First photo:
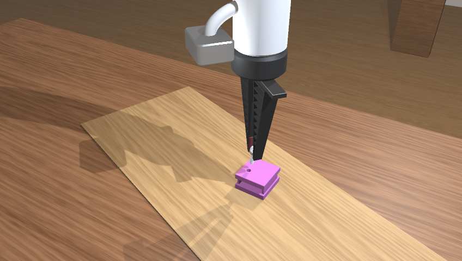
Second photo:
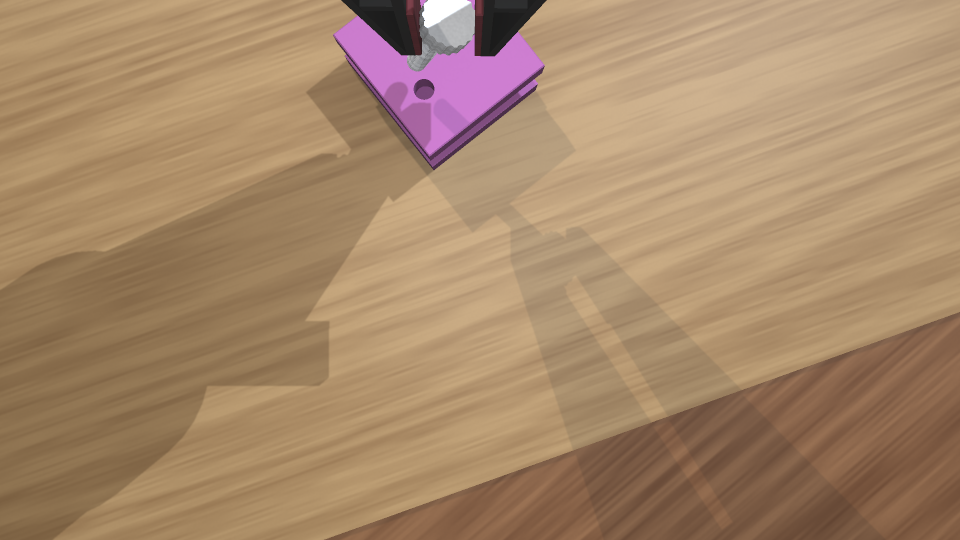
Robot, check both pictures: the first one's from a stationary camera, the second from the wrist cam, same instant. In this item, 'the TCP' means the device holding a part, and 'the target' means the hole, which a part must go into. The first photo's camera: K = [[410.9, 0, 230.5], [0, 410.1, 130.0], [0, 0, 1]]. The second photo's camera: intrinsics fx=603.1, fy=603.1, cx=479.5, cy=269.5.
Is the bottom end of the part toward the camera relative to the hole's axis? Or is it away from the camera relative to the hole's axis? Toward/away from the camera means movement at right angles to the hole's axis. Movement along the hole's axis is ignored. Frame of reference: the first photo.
Away
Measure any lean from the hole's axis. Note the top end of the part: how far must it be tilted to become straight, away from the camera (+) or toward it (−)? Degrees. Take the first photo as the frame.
18°
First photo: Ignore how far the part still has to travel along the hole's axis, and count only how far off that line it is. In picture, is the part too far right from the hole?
Yes
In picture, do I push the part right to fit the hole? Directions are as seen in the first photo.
No
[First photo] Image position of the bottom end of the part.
(251, 162)
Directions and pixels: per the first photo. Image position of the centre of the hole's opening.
(248, 170)
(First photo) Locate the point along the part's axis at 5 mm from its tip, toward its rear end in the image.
(252, 160)
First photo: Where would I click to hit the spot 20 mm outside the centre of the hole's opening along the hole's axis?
(249, 159)
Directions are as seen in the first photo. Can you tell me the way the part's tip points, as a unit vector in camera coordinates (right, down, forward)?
[-0.11, 0.60, 0.79]
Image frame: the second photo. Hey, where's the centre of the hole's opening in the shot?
(424, 89)
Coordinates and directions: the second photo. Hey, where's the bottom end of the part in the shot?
(416, 61)
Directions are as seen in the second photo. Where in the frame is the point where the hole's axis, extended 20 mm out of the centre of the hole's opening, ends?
(419, 68)
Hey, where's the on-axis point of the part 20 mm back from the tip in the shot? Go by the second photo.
(435, 37)
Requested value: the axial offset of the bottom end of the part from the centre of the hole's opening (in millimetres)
12.2
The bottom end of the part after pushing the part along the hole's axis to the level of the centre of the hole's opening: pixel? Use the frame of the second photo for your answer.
(419, 75)
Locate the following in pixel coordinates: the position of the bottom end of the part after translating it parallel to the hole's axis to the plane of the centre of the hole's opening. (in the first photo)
(251, 169)
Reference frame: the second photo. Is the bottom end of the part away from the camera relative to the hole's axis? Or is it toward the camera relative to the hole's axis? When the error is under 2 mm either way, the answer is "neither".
Away
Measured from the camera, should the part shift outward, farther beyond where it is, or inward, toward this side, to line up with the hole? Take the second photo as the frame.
Inward
